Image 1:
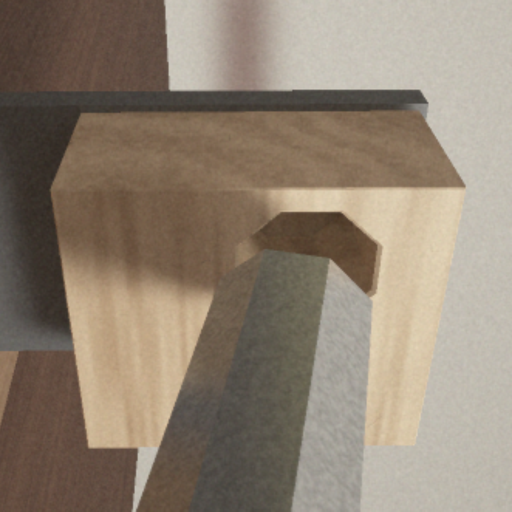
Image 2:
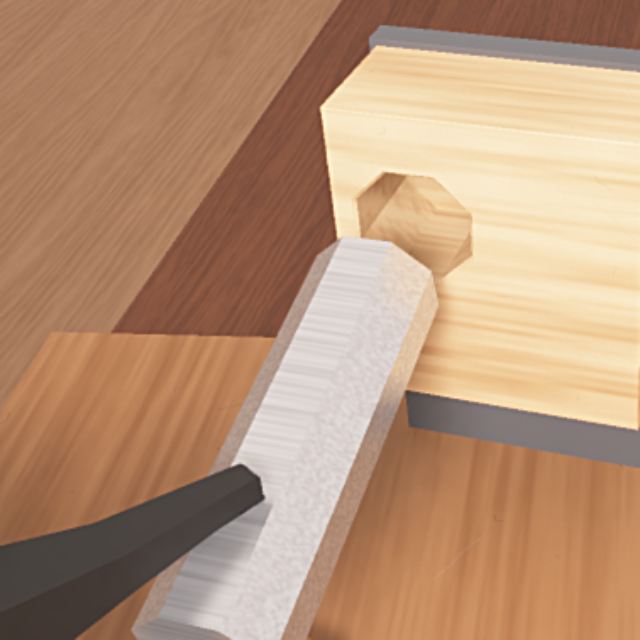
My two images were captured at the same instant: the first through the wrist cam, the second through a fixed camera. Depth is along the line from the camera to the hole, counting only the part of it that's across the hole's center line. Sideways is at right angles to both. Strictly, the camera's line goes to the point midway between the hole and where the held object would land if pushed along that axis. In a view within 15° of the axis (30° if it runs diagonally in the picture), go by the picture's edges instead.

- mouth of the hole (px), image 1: (307, 270)
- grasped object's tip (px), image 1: (293, 312)
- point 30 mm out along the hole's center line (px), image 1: (324, 363)
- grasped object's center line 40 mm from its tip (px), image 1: (259, 475)
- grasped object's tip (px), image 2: (378, 280)
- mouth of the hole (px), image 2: (412, 228)
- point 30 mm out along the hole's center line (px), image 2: (372, 289)
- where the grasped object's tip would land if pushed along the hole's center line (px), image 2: (402, 243)
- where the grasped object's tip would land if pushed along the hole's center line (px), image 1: (285, 259)
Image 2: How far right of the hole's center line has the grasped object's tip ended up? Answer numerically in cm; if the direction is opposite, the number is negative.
-0.01
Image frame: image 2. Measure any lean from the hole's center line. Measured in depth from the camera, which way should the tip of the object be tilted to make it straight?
Away from the camera
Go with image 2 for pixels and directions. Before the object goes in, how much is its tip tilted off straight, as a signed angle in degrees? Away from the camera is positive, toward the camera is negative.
-11°
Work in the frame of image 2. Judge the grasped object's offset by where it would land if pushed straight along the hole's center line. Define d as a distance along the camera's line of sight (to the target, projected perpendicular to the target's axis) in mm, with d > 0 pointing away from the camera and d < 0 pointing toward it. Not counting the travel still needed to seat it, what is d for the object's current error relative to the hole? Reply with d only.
6.6
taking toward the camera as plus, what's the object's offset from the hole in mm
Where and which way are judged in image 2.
-6.6 mm
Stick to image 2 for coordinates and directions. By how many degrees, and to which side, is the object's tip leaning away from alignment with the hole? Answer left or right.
8 degrees, left
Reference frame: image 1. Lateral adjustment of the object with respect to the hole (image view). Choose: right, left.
Right
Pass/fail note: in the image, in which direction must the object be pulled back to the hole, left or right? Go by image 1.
Right
